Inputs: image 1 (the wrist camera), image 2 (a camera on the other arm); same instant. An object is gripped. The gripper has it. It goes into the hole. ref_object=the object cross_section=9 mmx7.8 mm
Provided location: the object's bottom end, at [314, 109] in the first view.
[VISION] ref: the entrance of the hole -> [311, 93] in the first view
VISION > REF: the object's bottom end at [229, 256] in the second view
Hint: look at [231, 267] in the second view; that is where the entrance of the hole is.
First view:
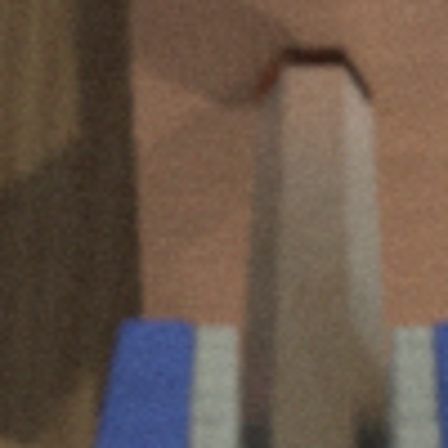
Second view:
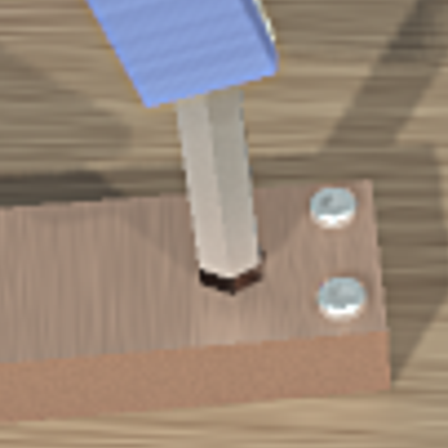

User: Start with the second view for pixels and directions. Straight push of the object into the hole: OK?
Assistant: Yes. It's lined up and straight, so push it straight in.
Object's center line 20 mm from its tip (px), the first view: [314, 248]
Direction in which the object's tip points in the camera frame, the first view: [0.00, -0.42, 0.91]
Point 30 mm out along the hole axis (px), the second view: [209, 100]
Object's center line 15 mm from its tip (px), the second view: [218, 174]
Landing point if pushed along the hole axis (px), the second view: [231, 268]
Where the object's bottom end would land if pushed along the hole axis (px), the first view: [314, 94]
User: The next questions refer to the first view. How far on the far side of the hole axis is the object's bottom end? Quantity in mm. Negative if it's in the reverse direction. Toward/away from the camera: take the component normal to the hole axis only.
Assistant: 0.1
